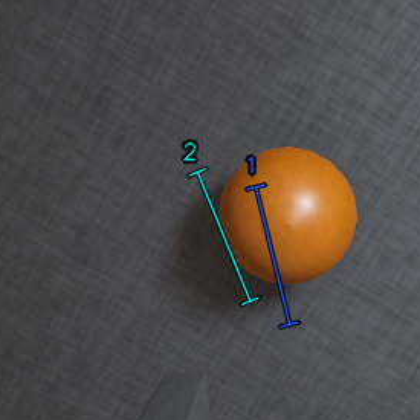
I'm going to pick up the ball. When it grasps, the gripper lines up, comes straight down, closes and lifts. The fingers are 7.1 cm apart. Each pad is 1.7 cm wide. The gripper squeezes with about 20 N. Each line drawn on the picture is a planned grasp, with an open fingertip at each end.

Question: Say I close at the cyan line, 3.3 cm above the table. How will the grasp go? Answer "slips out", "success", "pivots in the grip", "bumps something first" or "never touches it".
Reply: slips out
